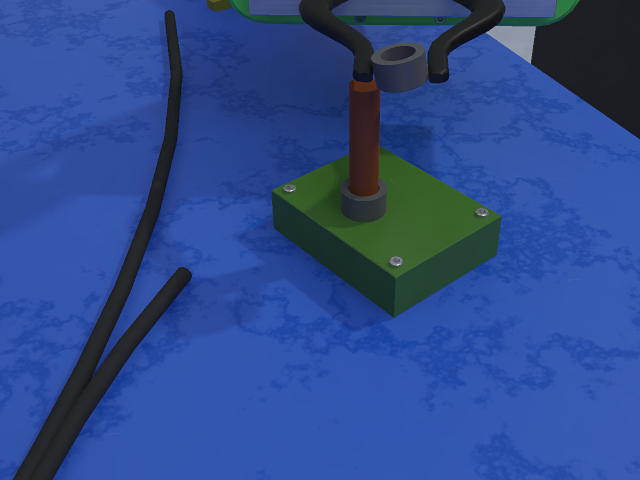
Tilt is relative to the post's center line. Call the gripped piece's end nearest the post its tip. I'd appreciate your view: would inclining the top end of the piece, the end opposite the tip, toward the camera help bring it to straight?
Yes
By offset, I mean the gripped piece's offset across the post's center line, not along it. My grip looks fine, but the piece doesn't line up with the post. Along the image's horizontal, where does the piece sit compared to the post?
To the right of it.
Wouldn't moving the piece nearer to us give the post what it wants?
No
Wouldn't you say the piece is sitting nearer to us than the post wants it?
Yes
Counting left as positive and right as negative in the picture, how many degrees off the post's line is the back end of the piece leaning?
11°
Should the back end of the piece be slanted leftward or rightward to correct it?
It should be slanted rightward.
